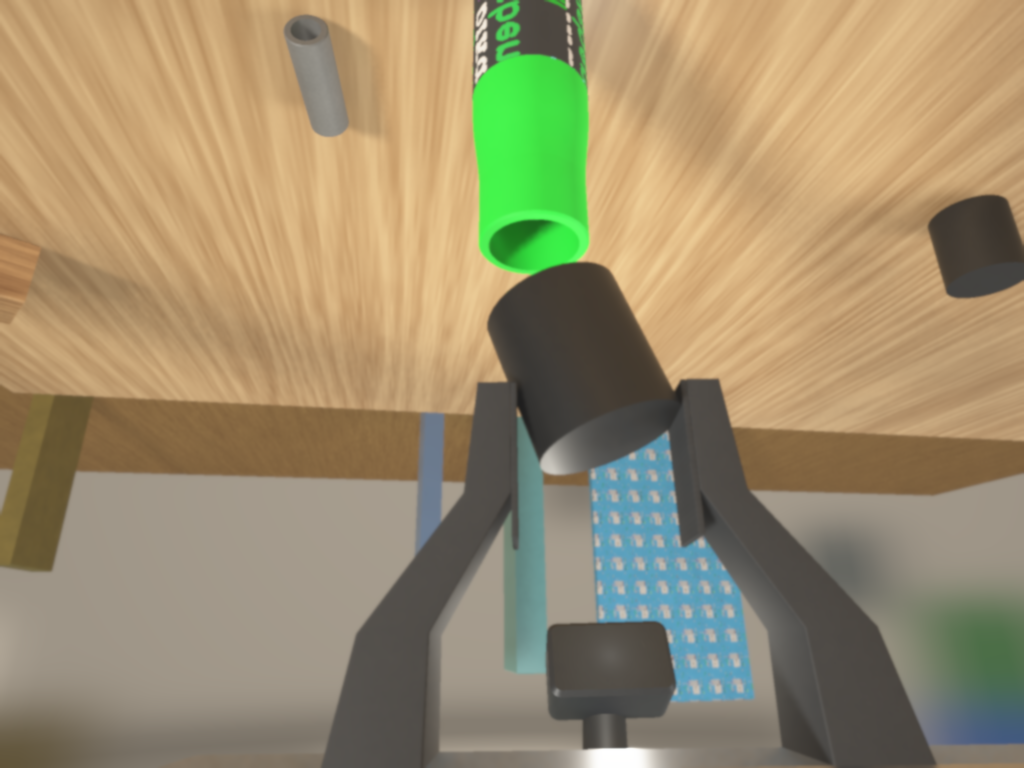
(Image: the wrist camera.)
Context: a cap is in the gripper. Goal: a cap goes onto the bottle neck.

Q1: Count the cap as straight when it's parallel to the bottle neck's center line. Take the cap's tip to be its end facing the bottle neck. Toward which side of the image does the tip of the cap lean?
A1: Left
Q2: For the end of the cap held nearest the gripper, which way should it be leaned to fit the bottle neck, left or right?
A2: left
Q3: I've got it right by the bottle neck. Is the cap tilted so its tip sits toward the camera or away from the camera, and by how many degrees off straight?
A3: Tip away from the camera, 4.9°
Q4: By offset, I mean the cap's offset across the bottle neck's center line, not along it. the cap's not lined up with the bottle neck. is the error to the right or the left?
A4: to the right
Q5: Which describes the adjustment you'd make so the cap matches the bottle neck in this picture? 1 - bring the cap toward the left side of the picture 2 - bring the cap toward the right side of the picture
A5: 1
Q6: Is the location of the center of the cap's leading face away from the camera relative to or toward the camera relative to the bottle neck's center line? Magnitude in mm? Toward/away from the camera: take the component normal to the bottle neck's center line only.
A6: 5 mm away
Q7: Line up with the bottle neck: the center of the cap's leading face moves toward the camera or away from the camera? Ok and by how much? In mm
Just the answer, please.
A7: 5 mm toward
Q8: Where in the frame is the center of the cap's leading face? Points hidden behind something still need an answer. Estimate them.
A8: (551, 307)
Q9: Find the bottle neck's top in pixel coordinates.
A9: (534, 246)
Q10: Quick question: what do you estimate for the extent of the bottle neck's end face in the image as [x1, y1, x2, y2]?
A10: [481, 213, 587, 274]
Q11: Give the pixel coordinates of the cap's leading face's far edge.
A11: (553, 340)
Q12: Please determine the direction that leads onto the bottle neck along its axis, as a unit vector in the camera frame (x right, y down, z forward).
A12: [-0.01, -0.93, 0.35]
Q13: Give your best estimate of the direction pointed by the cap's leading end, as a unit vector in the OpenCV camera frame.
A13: [-0.33, -0.84, 0.43]
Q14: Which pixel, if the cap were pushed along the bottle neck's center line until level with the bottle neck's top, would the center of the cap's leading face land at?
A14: (549, 260)
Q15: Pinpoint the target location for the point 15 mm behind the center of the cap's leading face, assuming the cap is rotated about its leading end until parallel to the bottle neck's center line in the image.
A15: (553, 379)
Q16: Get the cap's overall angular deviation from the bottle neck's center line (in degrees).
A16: 19.7
